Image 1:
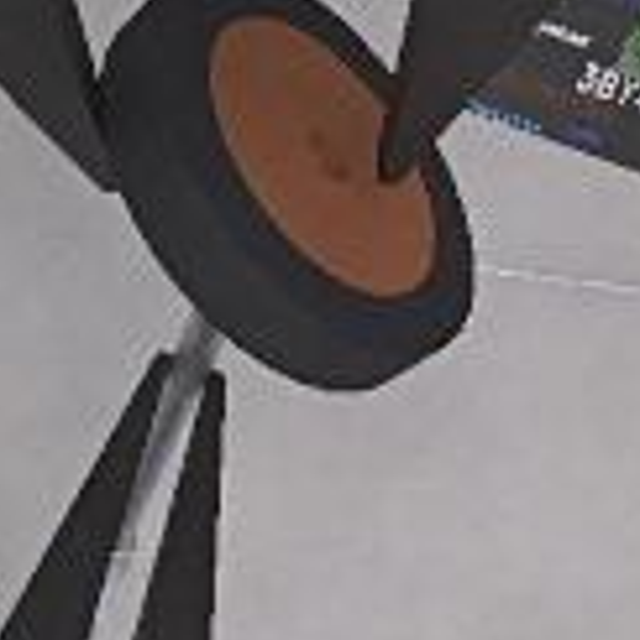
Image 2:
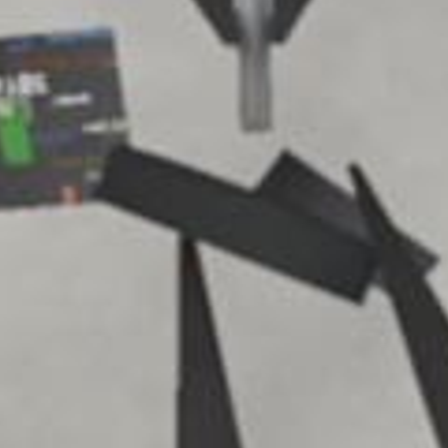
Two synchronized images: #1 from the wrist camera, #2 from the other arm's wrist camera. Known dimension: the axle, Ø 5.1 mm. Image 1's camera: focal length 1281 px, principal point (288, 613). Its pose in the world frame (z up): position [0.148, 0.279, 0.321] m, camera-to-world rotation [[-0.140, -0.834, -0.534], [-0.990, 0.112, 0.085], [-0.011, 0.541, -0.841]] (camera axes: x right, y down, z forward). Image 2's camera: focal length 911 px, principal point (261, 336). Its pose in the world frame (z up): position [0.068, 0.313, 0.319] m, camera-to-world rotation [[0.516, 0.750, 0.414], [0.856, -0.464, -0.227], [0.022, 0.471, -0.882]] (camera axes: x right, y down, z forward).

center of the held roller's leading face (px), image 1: (270, 203)
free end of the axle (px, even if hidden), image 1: (221, 297)
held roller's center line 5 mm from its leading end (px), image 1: (302, 178)
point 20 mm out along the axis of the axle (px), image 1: (275, 173)
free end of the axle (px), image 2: (256, 128)
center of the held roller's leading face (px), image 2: (249, 199)
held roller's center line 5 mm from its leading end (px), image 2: (237, 229)
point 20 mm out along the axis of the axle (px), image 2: (260, 258)
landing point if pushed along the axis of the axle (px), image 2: (247, 139)
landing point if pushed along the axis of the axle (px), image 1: (245, 261)
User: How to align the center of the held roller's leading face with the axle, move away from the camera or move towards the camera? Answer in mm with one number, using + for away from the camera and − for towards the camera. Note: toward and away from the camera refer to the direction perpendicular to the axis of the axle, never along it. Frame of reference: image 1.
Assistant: -7
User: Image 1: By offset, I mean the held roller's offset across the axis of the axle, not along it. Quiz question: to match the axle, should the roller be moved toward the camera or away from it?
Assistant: Toward it
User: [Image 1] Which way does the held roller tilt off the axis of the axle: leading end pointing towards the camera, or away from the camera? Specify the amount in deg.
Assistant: 9° towards
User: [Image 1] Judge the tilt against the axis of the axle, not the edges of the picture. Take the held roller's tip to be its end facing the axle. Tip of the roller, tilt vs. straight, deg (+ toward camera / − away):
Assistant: 9°
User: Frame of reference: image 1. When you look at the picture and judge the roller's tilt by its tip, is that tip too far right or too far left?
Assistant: The tip is too far left.
